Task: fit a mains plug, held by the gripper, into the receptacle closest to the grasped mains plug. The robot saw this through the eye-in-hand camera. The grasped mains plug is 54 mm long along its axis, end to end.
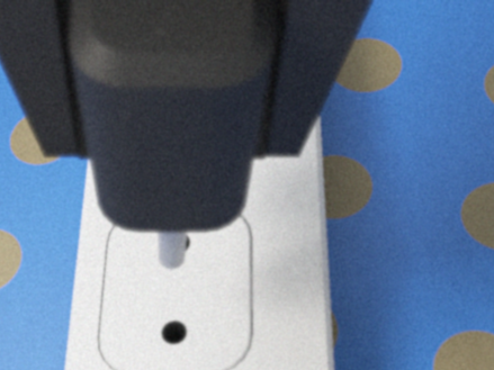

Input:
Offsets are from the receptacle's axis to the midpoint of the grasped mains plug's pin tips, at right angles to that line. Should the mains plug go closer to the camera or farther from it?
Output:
Closer
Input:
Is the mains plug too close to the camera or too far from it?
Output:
Too far
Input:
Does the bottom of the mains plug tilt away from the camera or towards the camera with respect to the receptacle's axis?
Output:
away
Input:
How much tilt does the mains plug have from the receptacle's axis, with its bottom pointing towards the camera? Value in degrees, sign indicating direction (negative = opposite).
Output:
-5
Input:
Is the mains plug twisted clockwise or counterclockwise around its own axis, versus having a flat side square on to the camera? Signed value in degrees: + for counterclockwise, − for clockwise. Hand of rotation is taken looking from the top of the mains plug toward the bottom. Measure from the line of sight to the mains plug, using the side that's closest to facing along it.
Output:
0
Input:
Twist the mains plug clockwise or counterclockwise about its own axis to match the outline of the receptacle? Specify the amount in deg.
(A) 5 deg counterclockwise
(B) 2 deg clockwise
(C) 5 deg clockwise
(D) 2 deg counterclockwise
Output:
B
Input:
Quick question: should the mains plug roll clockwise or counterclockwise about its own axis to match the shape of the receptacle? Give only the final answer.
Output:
clockwise
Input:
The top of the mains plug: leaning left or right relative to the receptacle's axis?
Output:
right
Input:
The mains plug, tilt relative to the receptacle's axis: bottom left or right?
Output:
left
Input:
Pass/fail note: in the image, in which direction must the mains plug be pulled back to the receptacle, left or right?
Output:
Left
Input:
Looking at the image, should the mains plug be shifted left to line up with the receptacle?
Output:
Yes
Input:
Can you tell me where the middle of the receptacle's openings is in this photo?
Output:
[176, 286]
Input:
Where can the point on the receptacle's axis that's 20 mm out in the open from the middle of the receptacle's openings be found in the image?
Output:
[159, 232]
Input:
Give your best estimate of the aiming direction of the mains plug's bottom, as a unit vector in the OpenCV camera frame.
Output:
[0.00, 0.42, 0.91]
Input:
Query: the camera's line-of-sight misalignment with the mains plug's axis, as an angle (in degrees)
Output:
30 deg
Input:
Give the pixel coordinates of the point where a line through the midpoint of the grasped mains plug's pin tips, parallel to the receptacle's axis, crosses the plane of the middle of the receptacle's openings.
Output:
[187, 266]
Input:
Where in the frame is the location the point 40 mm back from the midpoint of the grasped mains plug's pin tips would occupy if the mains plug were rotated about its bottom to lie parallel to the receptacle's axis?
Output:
[124, 34]
